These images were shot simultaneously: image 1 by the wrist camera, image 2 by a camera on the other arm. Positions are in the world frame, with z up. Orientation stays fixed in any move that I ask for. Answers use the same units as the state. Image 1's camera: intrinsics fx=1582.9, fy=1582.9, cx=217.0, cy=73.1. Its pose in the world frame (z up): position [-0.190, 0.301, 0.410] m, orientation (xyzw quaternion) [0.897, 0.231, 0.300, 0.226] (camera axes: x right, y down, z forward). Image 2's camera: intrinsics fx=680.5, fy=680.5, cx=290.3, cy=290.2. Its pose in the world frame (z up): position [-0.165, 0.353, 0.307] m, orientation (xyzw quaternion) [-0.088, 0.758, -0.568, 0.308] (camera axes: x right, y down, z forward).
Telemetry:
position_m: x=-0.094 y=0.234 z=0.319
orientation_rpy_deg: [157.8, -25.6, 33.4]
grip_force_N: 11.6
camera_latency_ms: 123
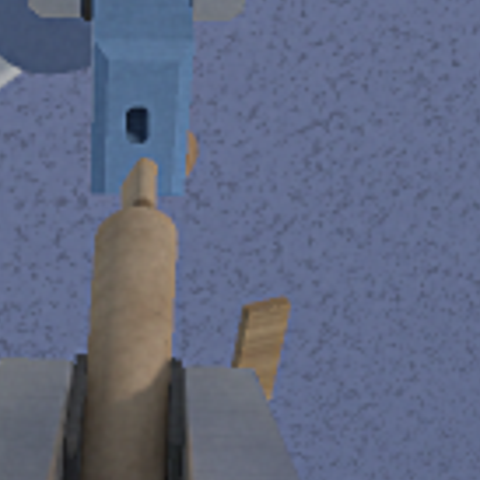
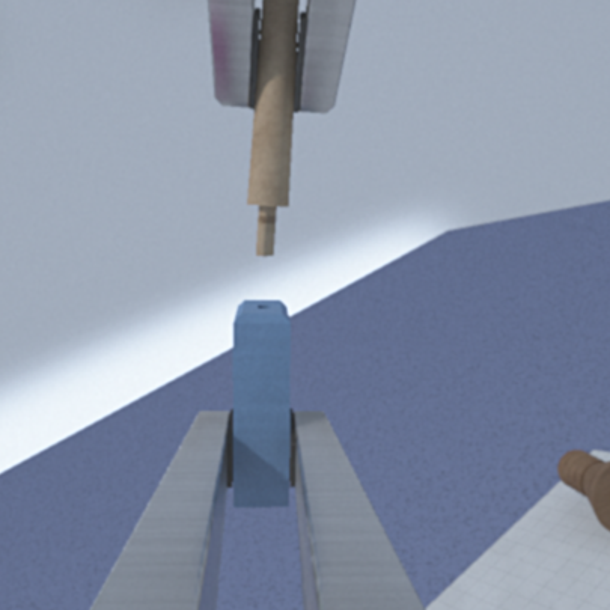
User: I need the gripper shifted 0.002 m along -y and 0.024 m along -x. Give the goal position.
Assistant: x=-0.118 y=0.232 z=0.319
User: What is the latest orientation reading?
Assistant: [157.8, -25.6, 33.4]
